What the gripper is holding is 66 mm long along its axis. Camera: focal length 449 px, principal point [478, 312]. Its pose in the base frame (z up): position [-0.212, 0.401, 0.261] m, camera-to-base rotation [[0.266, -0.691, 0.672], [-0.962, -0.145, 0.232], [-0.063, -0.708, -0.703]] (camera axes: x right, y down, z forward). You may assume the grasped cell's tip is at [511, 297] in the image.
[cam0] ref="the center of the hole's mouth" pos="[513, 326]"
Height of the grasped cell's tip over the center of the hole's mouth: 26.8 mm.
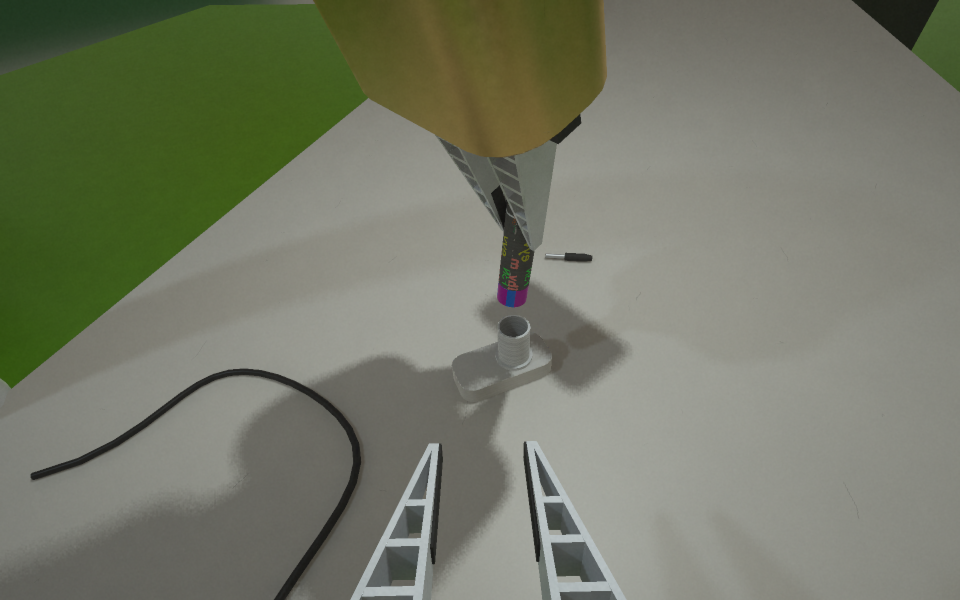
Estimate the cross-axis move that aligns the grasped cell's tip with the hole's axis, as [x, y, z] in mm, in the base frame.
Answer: [1.6, -0.7, 0.0]

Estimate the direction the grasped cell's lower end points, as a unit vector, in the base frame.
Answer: [-0.07, 0.10, -0.99]

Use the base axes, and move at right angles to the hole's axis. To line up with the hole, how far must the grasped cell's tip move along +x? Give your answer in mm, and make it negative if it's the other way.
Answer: 1.6

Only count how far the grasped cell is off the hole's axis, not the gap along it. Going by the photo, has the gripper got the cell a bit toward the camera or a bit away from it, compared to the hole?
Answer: A bit toward the camera, 1.4 mm.

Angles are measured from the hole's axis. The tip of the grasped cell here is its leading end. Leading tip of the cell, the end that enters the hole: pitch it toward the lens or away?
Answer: Away

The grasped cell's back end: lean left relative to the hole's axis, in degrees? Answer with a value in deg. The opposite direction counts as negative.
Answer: -7

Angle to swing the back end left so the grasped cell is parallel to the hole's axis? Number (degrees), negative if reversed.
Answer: 7
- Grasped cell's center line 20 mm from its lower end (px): [515, 271]
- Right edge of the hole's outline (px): [528, 326]
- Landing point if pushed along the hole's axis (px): [512, 327]
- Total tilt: 7°
